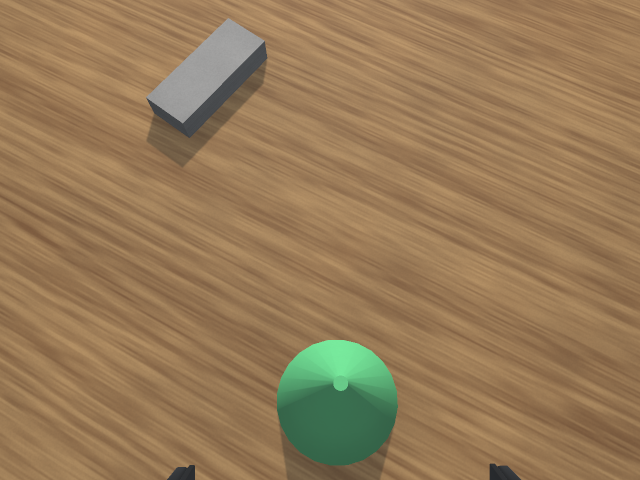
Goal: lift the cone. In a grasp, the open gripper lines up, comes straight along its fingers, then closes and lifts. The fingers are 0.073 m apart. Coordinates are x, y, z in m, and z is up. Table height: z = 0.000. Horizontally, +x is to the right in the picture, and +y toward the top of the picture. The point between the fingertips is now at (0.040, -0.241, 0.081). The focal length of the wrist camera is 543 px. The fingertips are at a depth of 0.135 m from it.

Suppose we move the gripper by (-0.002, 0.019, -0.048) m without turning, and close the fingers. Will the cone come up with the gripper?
Yes

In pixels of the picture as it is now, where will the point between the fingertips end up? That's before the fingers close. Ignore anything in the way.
(332, 411)

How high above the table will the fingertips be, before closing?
0.033 m

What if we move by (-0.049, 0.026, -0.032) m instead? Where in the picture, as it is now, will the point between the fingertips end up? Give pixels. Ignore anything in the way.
(187, 385)

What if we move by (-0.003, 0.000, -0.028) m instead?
(330, 473)

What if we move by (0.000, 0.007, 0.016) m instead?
(343, 447)

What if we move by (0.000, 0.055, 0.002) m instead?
(339, 264)

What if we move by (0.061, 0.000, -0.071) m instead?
(502, 468)

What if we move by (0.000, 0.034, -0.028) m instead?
(338, 356)

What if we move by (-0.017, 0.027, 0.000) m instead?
(277, 369)
